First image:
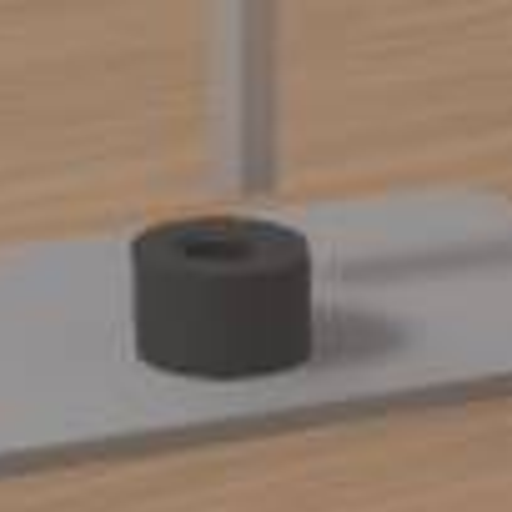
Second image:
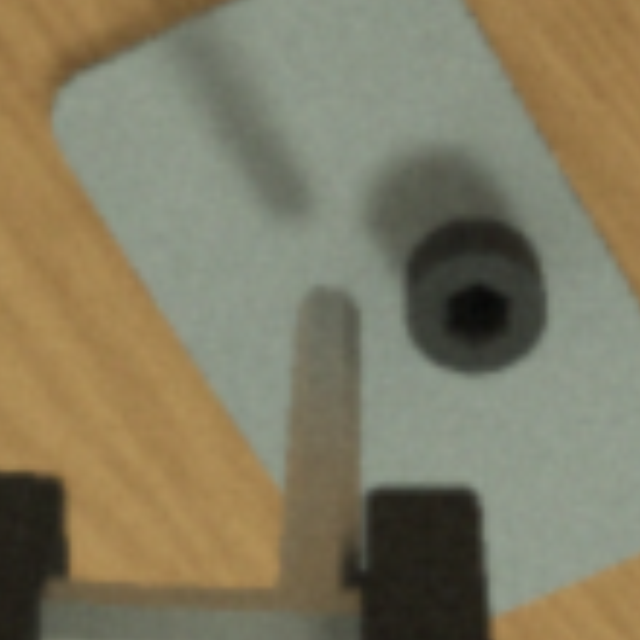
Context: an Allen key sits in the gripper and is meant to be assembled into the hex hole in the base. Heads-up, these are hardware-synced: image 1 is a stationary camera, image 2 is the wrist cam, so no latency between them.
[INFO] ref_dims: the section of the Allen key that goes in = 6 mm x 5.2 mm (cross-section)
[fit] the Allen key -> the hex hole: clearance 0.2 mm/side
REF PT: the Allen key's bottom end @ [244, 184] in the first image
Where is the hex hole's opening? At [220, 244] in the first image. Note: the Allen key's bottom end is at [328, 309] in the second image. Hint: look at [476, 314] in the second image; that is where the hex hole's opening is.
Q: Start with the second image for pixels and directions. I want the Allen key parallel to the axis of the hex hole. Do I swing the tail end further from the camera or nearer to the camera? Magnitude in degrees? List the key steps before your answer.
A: Tip at [328, 309]
50 mm back along its center line: [318, 604]
If it were straight, that would be at [304, 616]
The difference has a component of 12.0 px nearer to the camera
At about 10.74 px/mm, that's 12.0 / 10.74 = 1.1 mm
Its tail end leans asin(1.1 / 50) = 1° that way, so its tip points further from the camera
=> 1° further

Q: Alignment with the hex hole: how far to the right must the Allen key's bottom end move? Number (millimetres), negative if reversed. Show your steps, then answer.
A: Tip at [328, 309], hex hole at [476, 314]
Gap along the axis ≈ 0.2 mm
Pushed straight in, it lands at [328, 308]
Its miss has a component of 148.0 px to the left
Scale that way ≈ 10.78 px/mm
Offset = 148.0 / 10.78 = 13.7 mm
=> 13.7
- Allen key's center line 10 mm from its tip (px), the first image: [244, 57]
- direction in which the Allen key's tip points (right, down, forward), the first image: [-0.07, 0.84, 0.54]
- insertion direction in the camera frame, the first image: [-0.04, 0.85, 0.53]
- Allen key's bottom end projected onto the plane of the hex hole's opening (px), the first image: [244, 187]

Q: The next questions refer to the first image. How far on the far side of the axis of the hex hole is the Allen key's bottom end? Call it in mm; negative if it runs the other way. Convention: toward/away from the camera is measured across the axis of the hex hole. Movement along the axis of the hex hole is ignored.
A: 13.6

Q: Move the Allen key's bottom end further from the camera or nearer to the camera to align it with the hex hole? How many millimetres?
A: 13.6 mm nearer
